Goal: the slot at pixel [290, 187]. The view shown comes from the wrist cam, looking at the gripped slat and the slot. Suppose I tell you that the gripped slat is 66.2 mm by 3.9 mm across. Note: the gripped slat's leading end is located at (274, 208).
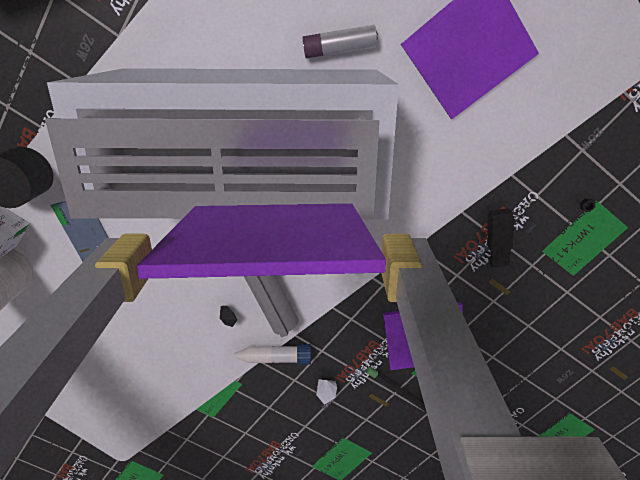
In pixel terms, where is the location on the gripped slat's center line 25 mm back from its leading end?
(271, 224)
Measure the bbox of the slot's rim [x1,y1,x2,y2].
[223, 183, 356, 192]
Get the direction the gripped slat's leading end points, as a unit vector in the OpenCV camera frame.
[-0.06, -0.29, 0.95]
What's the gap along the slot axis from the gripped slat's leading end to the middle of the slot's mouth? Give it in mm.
36.2 mm
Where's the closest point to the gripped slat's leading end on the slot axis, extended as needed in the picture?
(285, 215)
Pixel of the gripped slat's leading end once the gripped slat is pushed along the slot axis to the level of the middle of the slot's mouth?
(281, 182)
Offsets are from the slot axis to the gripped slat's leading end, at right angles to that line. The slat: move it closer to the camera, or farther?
Farther
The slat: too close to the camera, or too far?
Too close
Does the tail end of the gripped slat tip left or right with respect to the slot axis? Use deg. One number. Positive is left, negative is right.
-1
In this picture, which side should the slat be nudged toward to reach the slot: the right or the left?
It should be nudged toward the right.
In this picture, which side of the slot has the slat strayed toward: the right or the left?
It has strayed toward the left.
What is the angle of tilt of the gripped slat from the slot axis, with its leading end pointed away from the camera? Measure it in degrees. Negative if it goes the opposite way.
+9
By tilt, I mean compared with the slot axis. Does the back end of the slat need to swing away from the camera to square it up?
Yes
